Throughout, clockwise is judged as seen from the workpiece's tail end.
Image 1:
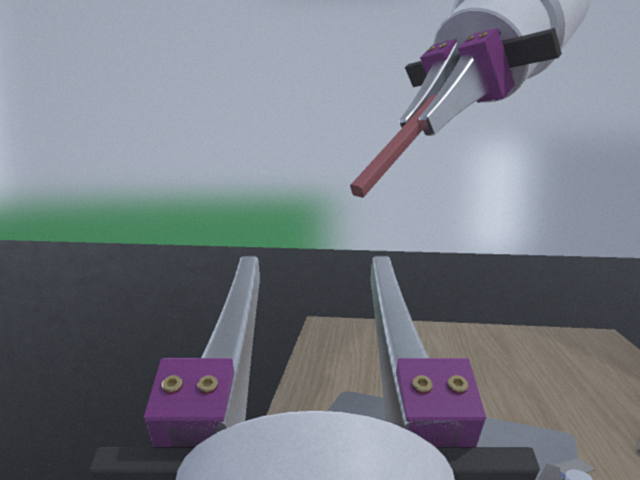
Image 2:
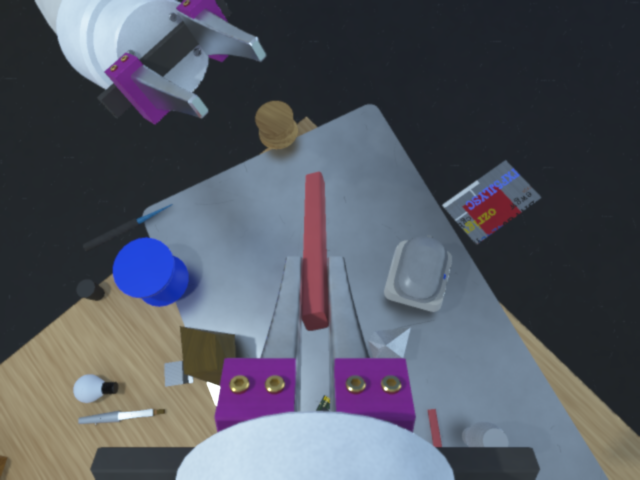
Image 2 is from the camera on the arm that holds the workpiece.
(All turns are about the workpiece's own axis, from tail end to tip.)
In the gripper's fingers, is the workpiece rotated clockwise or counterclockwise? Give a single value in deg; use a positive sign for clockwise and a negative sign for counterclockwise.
-16

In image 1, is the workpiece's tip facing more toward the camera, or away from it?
Toward
